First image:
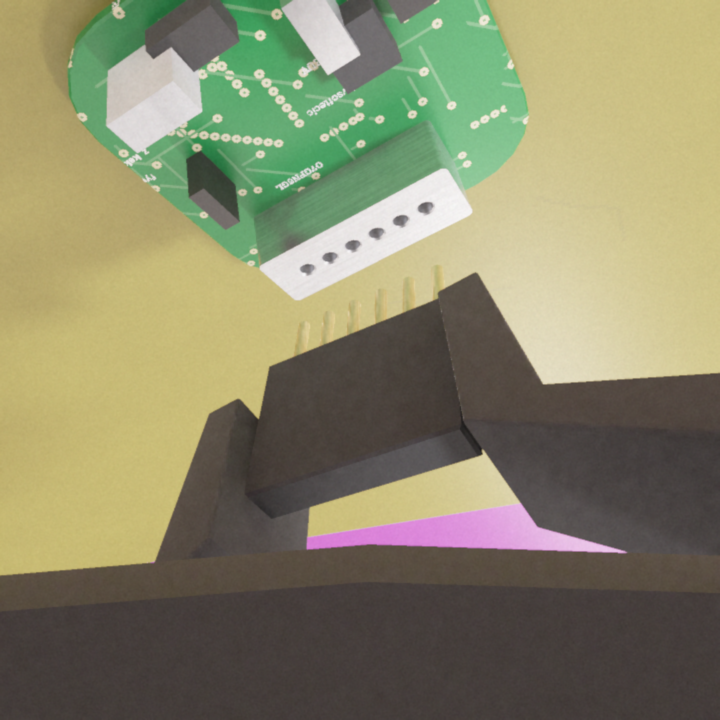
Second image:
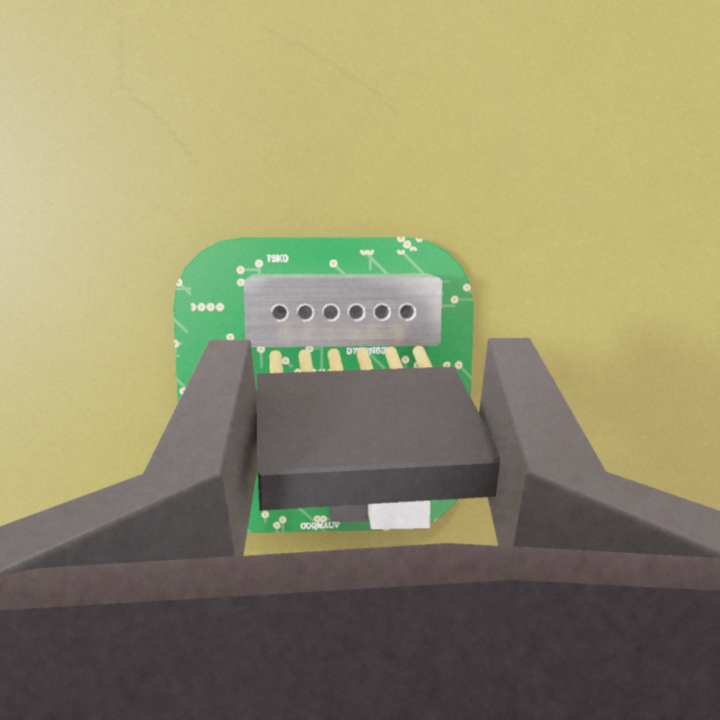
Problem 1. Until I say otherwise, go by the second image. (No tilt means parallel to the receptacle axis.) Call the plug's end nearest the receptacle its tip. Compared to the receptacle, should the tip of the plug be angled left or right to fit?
Right.
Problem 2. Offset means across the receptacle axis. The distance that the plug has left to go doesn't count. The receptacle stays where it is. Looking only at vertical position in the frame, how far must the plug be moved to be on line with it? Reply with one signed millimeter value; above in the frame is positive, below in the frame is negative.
+3.7 mm
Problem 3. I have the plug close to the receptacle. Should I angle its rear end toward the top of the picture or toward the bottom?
Top
